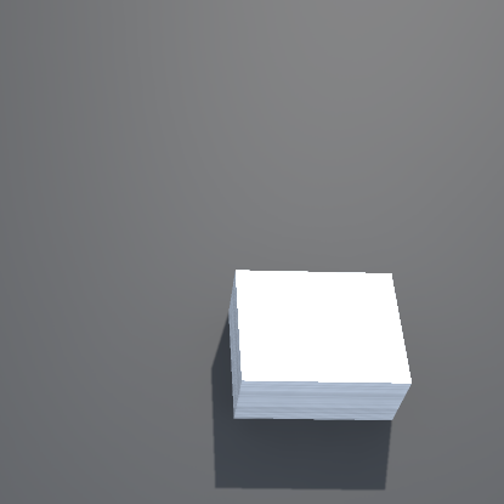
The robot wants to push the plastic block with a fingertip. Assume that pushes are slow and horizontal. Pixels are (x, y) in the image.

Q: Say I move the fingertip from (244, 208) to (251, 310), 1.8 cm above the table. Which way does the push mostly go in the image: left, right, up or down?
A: down

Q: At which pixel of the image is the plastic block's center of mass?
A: (313, 345)

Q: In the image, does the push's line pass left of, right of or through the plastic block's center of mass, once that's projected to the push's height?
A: Left of it

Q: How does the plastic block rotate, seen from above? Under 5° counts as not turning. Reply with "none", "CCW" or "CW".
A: CCW
